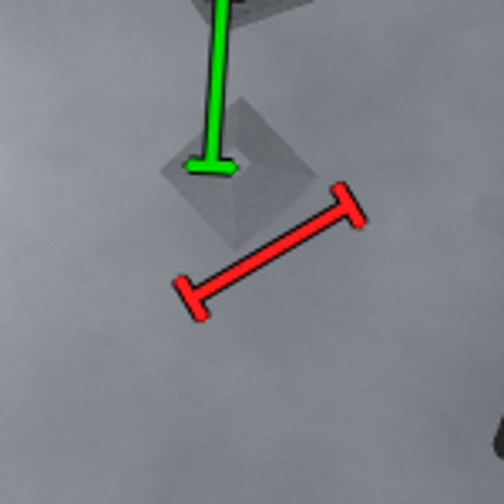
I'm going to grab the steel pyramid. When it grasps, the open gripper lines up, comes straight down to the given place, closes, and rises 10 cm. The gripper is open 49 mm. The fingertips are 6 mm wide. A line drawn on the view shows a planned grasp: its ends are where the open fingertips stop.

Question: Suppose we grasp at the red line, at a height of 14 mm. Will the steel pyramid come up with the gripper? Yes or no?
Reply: No
